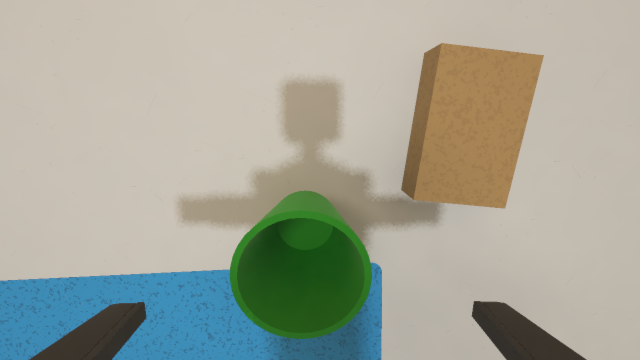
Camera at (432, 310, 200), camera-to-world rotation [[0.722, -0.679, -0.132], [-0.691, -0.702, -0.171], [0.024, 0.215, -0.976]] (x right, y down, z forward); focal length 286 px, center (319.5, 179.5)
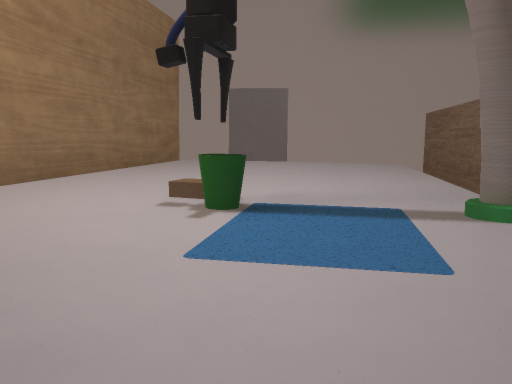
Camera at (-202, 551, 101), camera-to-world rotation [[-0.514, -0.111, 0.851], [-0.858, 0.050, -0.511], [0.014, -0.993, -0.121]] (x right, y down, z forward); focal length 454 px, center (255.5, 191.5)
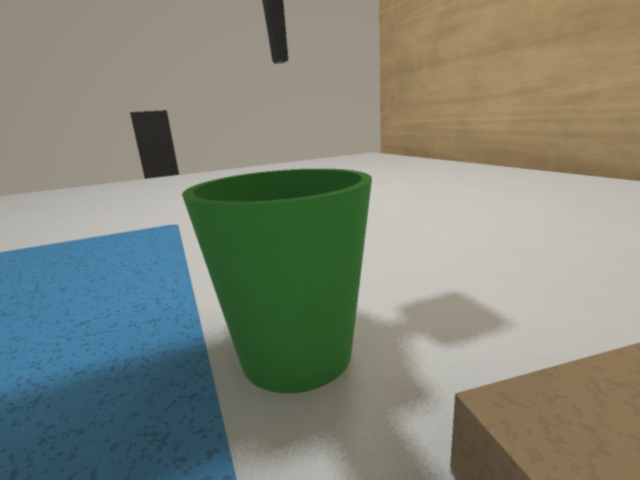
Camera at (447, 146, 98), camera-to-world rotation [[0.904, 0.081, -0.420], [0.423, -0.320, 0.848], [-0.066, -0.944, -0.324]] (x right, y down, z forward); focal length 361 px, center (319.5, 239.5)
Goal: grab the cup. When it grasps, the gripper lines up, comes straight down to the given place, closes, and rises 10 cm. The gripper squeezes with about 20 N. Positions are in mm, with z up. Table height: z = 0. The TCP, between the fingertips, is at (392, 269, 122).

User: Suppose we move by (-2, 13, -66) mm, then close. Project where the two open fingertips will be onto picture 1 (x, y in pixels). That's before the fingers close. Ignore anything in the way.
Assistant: (196, 212) and (386, 213)

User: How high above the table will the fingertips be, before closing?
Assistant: 56 mm

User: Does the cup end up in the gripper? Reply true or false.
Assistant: false
